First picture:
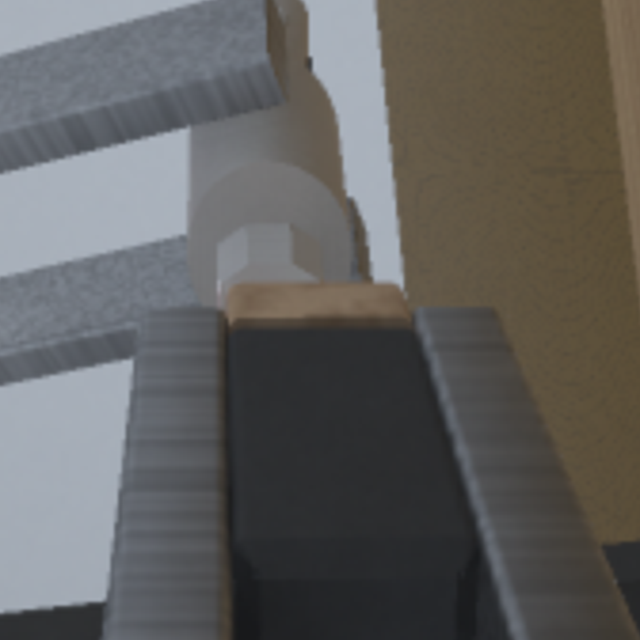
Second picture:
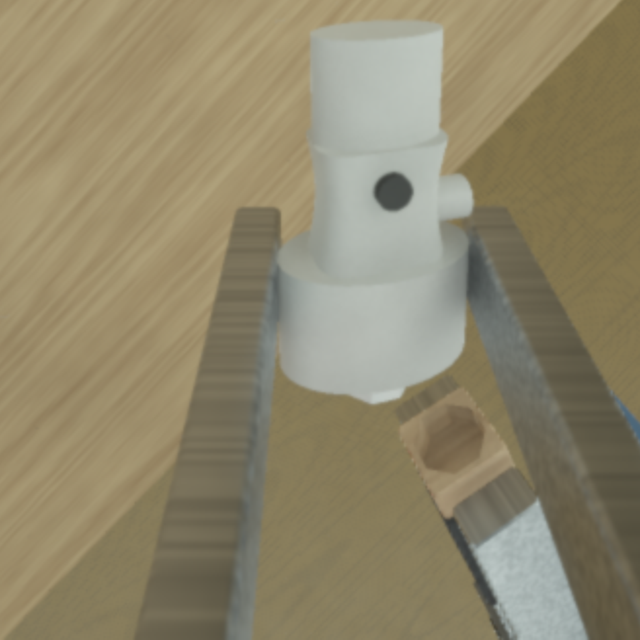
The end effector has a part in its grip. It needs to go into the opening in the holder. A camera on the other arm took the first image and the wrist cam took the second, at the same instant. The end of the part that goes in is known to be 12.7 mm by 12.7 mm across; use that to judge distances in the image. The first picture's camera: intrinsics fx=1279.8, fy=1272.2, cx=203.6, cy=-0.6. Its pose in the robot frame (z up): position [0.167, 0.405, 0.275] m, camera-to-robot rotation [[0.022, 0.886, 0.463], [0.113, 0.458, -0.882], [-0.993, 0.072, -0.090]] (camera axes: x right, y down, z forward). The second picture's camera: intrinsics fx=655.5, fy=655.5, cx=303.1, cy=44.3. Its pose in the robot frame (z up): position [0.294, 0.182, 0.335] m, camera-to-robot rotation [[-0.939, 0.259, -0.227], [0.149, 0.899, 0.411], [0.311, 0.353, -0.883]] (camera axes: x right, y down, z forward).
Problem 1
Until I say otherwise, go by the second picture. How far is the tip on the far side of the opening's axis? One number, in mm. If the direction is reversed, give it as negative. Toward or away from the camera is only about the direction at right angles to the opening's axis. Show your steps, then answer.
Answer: The second picture: tip at (373, 375), opening at (449, 437)
The first picture: tip at (270, 296), opening at (313, 358)
Let g be the gap along the axis, d the offset away from the second picture's camera, and s the offset to the right in the second picture
s ≈ -7.8 mm
In the second picture it looks 13.6 mm out along the axis: 0.6 g + 0.8 d + 0.03 s = 13.6
In the first picture it looks -4.1 mm across the axis (right is positive): 1.0 d + 0.06 s = -4.1
Solving: g = 27.9 mm, d = -3.6 mm
=> -3.6
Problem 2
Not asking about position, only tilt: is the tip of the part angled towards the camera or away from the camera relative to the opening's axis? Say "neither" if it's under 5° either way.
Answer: neither
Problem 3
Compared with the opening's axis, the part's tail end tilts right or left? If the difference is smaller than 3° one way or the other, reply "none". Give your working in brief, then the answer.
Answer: Tip at (373, 375)
50 mm back along its center line: (376, 115)
If it were straight, that would be at (260, 154)
The difference has a component of 123.0 px right
At about 6.36 px/mm, that's 123.0 / 6.36 = 19.3 mm
Its tail end leans asin(19.3 / 50) = 23° that way, so its tip points left
=> right
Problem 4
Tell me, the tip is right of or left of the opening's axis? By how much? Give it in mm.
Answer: 7.8 mm left
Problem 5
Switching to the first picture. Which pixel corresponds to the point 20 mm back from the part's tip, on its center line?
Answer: (265, 177)
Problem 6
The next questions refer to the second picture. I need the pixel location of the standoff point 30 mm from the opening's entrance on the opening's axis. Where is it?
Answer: (399, 332)
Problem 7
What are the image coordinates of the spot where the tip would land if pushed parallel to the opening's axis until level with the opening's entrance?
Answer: (422, 472)
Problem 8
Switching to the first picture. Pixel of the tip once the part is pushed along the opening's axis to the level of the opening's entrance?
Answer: (282, 430)
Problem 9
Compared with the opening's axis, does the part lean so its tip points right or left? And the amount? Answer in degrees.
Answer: 3° left
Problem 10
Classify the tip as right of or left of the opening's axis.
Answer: left
